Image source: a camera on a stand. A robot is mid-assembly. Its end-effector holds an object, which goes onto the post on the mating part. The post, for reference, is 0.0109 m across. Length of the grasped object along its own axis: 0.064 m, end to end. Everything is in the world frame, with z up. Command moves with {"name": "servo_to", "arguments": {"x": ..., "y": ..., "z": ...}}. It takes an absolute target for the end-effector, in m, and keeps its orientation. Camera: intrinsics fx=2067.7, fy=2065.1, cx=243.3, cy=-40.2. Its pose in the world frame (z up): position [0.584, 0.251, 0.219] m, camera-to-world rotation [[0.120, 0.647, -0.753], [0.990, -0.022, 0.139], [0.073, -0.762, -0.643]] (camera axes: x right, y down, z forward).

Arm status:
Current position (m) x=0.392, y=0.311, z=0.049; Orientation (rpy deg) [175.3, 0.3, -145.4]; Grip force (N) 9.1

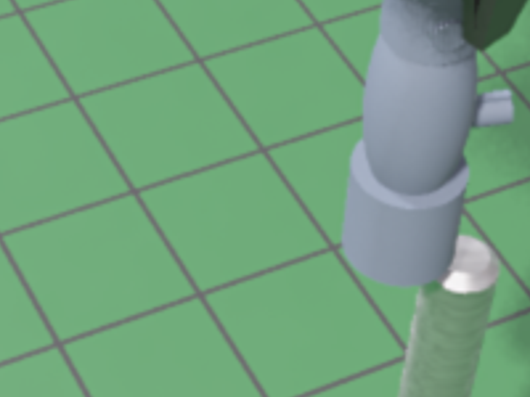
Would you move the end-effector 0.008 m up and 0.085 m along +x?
{"name": "servo_to", "arguments": {"x": 0.477, "y": 0.311, "z": 0.057}}
